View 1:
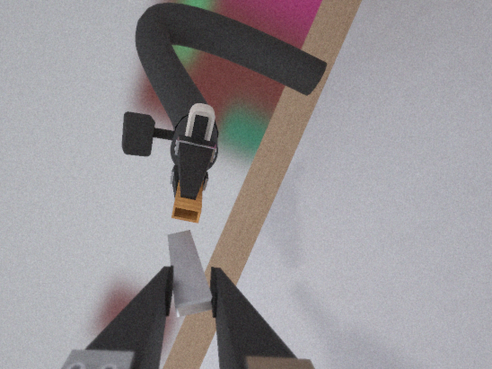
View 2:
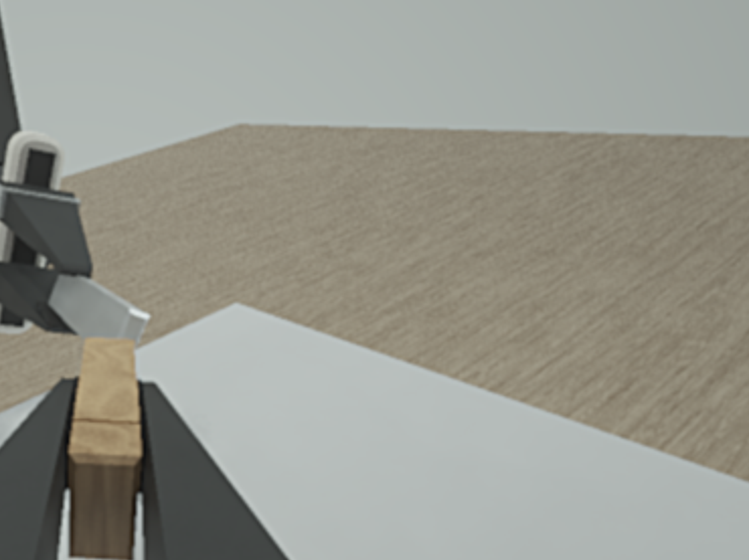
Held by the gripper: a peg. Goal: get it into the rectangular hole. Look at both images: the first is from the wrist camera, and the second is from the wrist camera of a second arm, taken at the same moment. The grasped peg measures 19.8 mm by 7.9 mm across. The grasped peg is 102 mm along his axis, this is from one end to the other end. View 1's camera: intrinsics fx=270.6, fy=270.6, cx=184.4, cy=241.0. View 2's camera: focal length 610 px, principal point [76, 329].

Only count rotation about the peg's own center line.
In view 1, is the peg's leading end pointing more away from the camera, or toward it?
away
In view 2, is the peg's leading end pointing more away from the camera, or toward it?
toward
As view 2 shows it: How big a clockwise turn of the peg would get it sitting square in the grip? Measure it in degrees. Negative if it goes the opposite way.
-12
